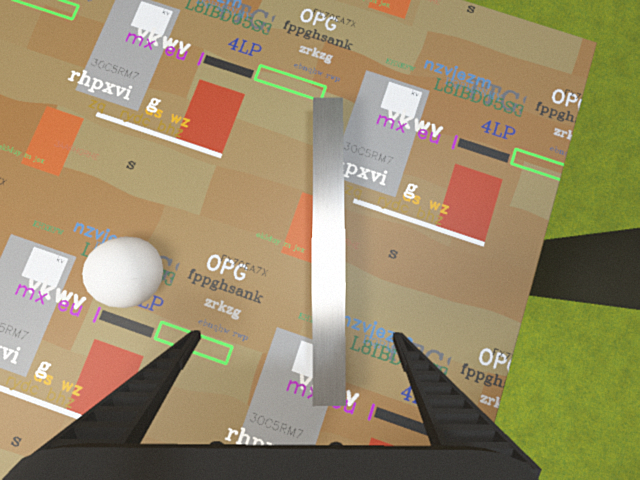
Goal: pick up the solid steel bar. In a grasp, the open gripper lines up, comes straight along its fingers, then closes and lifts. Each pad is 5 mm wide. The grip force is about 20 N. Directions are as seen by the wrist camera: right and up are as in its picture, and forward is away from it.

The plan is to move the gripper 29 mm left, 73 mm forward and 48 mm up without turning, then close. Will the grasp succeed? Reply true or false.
false
